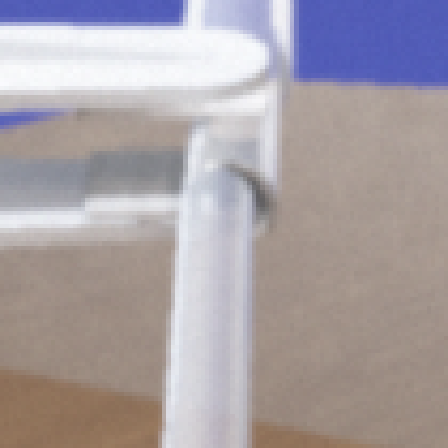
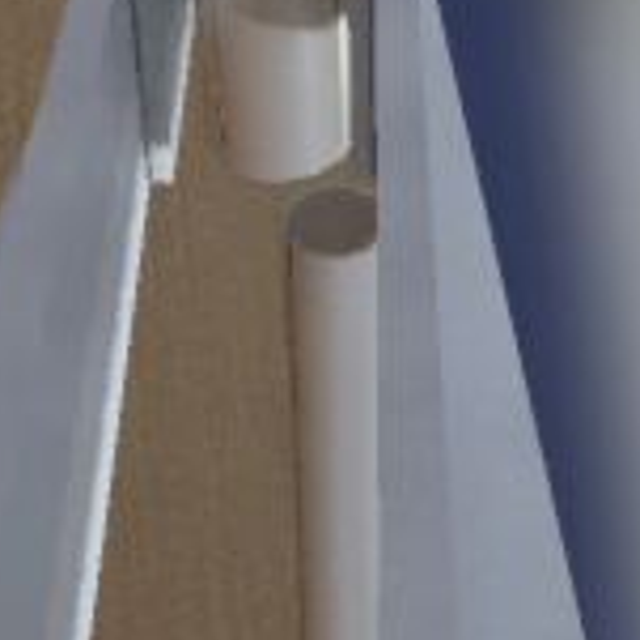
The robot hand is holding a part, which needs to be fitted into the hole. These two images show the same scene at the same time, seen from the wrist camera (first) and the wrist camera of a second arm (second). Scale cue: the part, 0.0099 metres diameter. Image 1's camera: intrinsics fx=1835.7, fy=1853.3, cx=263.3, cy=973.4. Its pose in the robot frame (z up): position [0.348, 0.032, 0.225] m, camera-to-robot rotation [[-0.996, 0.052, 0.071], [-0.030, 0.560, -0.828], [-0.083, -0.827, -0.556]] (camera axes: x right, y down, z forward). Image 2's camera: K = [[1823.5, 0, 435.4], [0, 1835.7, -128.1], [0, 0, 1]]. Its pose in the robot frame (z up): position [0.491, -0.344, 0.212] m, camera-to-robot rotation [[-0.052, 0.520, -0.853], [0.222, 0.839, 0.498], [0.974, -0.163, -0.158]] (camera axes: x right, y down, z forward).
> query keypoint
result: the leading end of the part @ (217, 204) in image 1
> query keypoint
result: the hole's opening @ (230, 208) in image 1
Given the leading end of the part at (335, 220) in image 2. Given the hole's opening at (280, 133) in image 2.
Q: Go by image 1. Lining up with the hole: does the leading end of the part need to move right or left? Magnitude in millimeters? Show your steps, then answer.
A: Tip at (217, 204), hole at (230, 208)
Gap along the axis ≈ 8.8 mm
Pushed straight in, it lands at (219, 175)
Its miss has a component of 13.7 px left
Scale that way ≈ 7.03 px/mm
Offset = 13.7 / 7.03 = 1.9 mm
So: Right, 1.9 mm
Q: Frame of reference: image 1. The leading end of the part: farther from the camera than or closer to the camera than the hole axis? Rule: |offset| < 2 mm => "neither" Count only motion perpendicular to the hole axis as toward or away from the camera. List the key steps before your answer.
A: Image 1: tip at (217, 204), hole at (230, 208)
Image 2: tip at (335, 220), hole at (280, 133)
Let g be the gap along the axis, d the offset away from image 1's camera, and s the offset to the right in image 1
s ≈ -1.9 mm
In image 1 it looks -0.4 mm out along the axis: 0.42 g + 0.91 d + 0.01 s = -0.4
In image 2 it looks 8.0 mm out along the axis: 0.77 g - 0.63 s = 8.0
Solving: g = 8.8 mm, d = -4.5 mm
So: Closer
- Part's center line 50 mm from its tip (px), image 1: (208, 399)
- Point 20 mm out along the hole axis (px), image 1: (227, 276)
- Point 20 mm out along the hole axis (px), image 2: (288, 299)
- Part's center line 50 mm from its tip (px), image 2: (340, 579)
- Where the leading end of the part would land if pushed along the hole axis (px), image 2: (333, 144)
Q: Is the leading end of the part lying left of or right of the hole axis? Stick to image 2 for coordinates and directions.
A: Right
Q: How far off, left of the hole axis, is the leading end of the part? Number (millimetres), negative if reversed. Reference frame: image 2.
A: -4.6
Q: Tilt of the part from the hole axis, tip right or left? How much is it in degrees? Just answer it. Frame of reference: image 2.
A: 0 degrees
